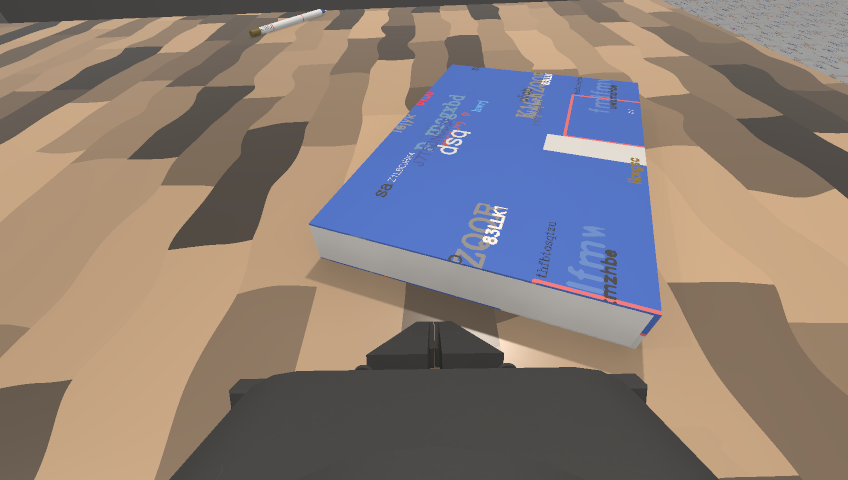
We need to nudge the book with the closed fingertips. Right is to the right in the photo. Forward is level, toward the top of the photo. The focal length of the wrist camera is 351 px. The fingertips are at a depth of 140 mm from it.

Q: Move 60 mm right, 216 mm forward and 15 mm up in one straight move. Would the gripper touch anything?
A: Yes

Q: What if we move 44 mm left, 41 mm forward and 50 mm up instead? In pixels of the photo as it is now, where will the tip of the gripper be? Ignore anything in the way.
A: (316, 169)

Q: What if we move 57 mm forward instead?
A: (431, 231)
